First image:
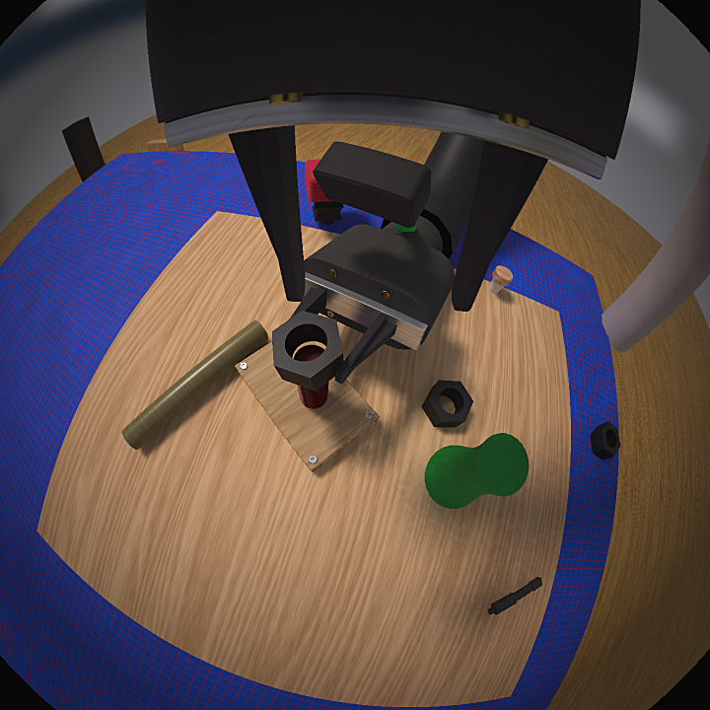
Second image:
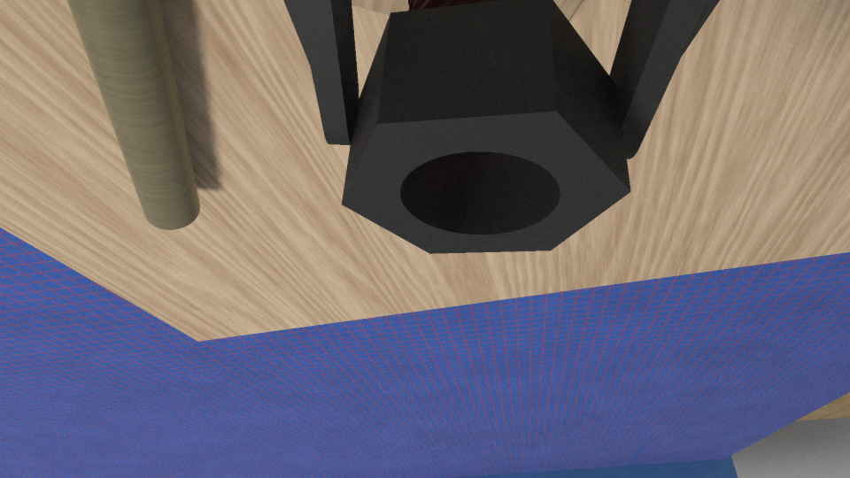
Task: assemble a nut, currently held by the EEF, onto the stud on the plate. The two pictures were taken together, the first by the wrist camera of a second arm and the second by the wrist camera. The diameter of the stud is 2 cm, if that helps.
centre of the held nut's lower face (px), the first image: (311, 358)
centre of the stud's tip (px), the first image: (311, 360)
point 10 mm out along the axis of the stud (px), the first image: (311, 350)
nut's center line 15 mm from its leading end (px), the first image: (306, 344)
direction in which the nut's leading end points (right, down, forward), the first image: [0.03, 0.47, 0.88]
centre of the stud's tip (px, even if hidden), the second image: (479, 84)
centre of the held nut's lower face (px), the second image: (480, 95)
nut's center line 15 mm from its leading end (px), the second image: (479, 185)
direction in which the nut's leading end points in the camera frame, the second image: [0.06, -0.89, 0.45]
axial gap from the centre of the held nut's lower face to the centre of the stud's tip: 0.0022 m
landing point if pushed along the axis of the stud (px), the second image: (479, 84)
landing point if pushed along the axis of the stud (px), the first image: (311, 360)

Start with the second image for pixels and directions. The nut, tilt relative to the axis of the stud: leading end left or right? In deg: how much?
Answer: right, 6.5 degrees

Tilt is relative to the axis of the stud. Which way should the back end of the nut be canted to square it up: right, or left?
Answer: It should be canted right.

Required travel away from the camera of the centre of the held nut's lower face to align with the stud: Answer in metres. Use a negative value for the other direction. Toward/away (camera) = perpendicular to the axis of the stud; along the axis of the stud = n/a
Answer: -0.0001

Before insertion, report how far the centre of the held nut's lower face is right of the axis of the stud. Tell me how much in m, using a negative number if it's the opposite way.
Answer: 0.0000

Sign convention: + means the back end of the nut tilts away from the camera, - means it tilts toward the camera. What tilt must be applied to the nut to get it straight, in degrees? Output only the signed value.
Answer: -3.2

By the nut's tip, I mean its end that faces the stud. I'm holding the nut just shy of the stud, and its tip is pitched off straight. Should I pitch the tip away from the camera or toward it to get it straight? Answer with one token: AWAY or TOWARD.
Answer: AWAY

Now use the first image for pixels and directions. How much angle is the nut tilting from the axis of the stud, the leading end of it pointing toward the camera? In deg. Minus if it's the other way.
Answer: 0.0
